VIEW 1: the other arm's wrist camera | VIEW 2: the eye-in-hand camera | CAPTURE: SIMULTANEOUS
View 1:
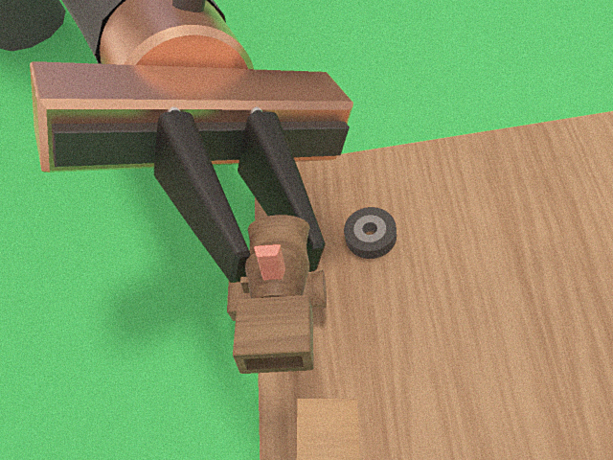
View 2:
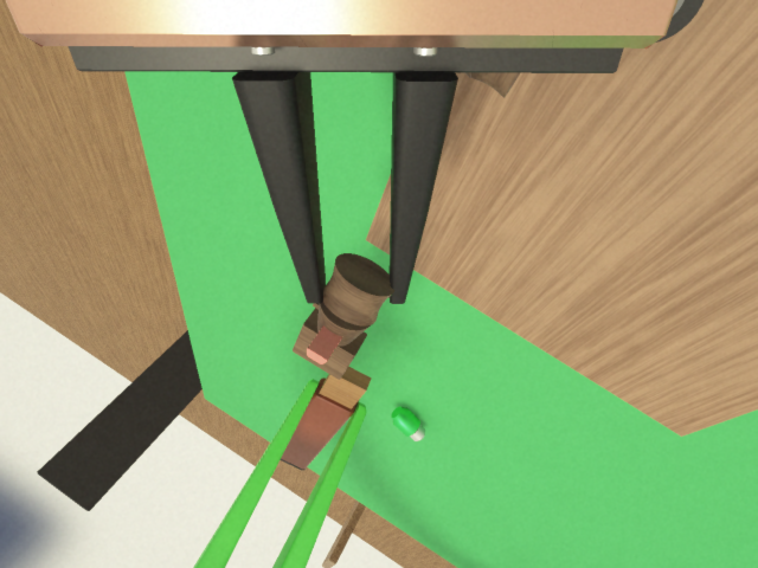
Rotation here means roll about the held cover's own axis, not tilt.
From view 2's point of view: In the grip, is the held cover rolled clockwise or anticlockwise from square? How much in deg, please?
clockwise, 23.2°
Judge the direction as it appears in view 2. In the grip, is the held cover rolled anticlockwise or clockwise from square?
clockwise
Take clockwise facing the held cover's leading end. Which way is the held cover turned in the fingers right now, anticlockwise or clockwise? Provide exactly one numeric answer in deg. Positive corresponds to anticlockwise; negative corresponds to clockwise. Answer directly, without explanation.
23.2
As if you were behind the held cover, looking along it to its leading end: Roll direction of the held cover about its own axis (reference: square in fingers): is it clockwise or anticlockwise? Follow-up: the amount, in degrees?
clockwise, 23.2°
